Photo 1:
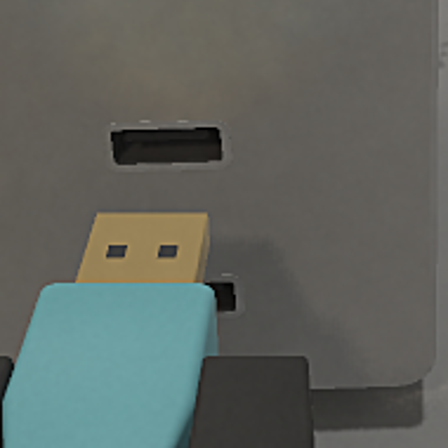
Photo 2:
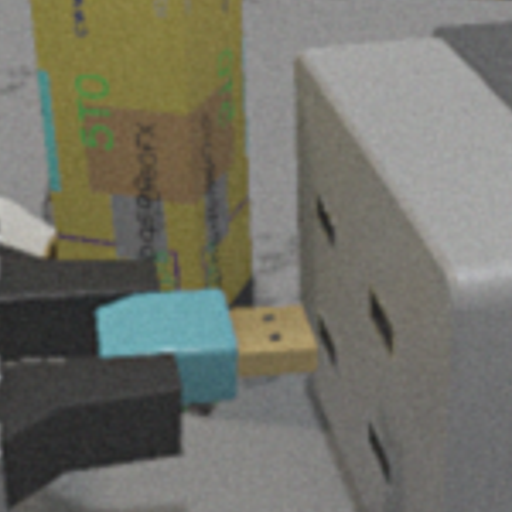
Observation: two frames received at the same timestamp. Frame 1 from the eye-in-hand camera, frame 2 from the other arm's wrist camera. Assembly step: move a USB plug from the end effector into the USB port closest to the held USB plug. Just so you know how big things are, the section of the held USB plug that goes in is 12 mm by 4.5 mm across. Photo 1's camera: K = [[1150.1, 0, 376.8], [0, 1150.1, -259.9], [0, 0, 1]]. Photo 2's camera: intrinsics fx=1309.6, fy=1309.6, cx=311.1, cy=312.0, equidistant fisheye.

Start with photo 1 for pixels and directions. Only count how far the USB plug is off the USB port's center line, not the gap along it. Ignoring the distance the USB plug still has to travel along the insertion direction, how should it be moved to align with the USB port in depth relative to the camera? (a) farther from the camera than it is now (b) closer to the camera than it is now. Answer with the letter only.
b

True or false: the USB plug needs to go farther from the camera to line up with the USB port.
False

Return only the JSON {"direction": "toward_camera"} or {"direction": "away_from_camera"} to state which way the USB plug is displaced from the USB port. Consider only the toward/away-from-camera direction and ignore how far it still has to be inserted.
{"direction": "away_from_camera"}

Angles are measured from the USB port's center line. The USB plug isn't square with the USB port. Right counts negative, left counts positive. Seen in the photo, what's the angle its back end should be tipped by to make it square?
-2°

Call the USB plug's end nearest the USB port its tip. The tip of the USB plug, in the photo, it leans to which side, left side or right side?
right

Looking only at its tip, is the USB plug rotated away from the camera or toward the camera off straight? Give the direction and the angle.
Away from the camera, 3°

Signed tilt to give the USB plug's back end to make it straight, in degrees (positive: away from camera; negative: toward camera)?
+3°

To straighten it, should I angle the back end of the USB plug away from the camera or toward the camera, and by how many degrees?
Away from the camera, 3 degrees
